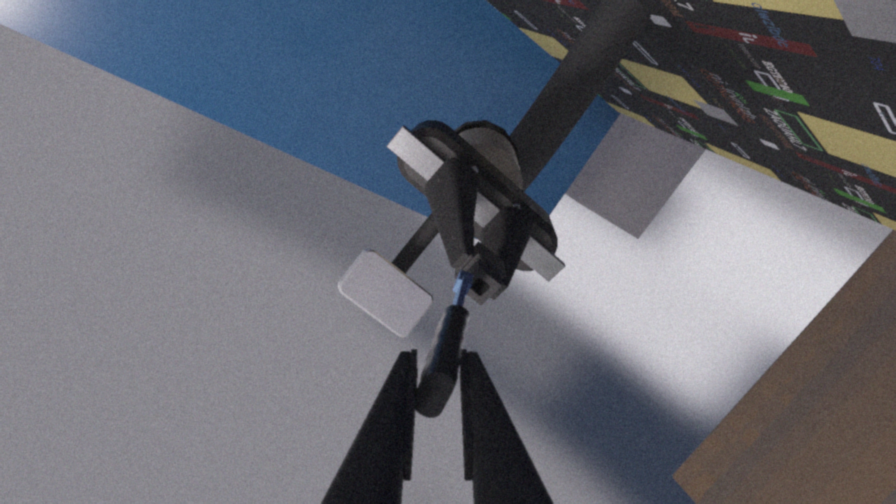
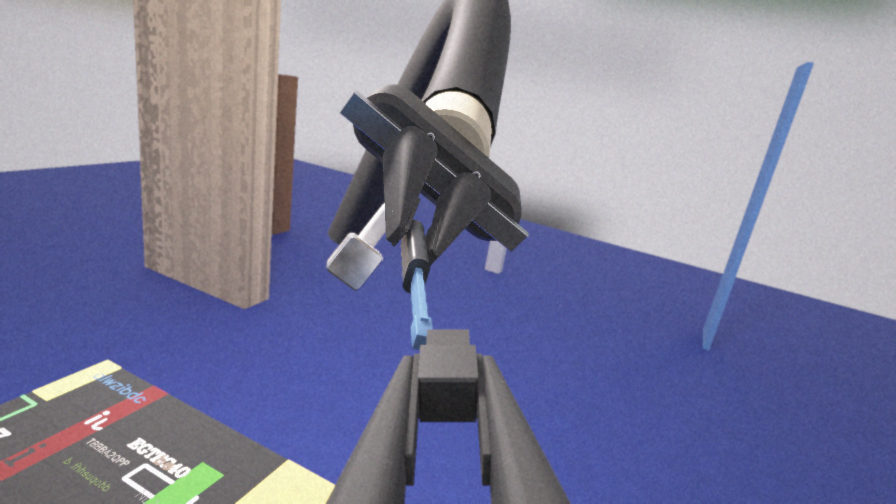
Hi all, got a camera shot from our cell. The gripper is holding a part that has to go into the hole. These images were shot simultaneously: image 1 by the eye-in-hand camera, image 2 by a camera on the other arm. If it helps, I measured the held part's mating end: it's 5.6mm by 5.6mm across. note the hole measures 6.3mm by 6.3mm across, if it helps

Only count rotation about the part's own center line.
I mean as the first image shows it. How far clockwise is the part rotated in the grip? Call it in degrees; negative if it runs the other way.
23

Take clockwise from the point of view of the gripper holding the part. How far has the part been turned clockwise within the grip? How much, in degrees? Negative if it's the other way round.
23

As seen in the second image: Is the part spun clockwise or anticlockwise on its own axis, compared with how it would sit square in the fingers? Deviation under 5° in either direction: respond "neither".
anticlockwise

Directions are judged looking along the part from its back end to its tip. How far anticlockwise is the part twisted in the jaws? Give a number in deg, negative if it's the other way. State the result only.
-23
